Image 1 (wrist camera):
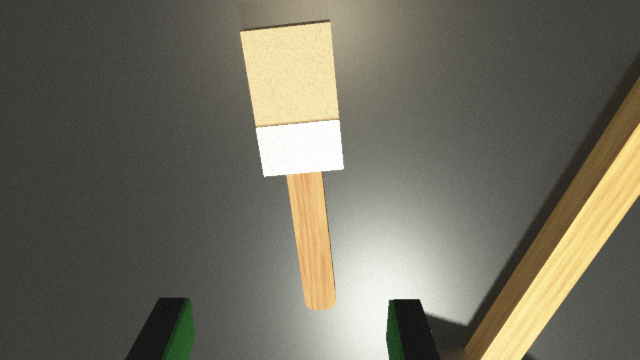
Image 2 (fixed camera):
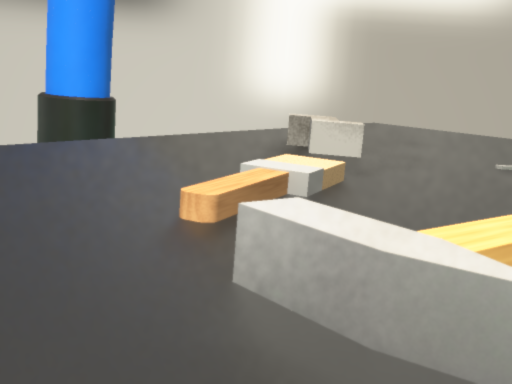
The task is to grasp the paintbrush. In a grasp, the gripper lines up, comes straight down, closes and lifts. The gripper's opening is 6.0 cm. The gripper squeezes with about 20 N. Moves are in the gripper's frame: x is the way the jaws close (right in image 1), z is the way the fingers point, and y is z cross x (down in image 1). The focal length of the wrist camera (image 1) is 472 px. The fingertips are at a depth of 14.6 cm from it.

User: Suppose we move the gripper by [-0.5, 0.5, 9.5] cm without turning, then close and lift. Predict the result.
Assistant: The fingers miss it, and close on air.

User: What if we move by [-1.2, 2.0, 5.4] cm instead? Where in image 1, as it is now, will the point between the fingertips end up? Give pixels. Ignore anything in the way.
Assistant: [271, 270]
